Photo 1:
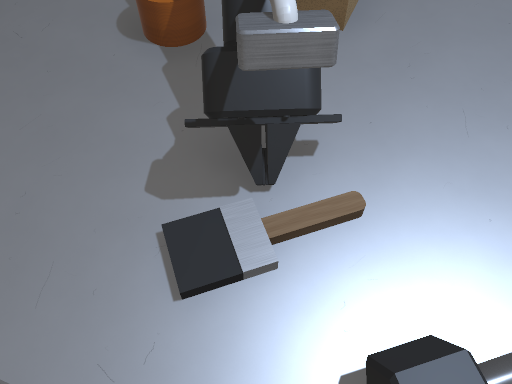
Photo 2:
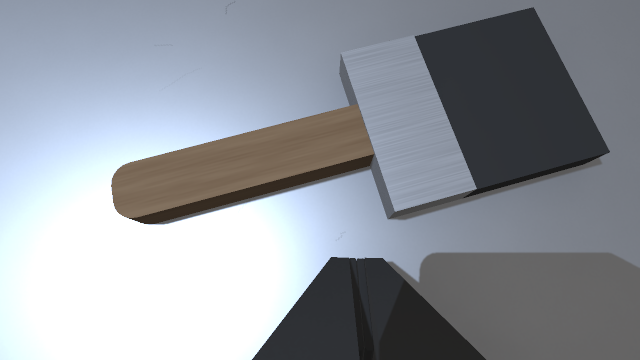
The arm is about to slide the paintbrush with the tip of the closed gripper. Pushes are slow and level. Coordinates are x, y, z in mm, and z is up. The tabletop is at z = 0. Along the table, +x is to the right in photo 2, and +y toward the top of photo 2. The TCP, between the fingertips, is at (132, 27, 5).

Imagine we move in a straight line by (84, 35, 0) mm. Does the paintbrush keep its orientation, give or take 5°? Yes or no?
Yes
